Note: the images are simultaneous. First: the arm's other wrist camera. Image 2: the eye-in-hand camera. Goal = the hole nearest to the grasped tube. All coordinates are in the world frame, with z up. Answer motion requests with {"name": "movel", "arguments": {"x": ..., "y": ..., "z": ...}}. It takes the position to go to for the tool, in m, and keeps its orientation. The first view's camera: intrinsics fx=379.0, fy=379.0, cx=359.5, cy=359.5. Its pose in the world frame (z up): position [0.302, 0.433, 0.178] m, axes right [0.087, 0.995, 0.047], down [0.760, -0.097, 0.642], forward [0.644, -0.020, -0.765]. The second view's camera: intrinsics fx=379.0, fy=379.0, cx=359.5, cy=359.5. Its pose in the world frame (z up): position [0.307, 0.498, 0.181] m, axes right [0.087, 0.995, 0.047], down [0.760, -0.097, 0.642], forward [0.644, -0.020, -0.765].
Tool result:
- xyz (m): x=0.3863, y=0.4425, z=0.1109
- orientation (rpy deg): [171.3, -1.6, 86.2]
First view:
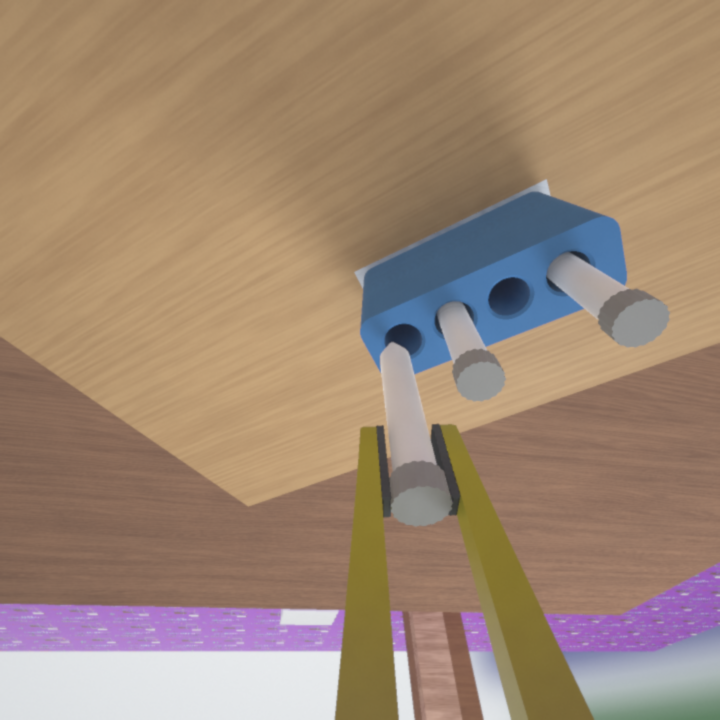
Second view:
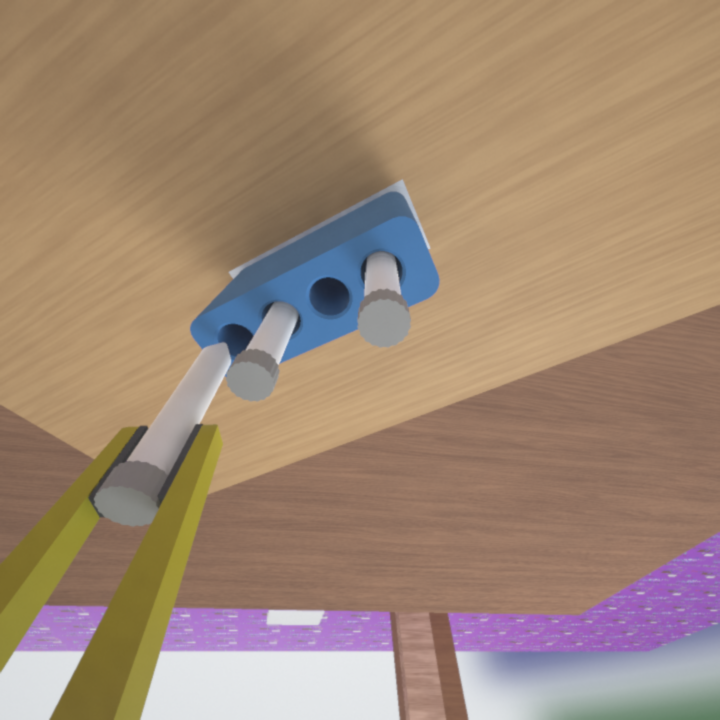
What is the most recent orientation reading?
[171.3, -1.6, 86.2]
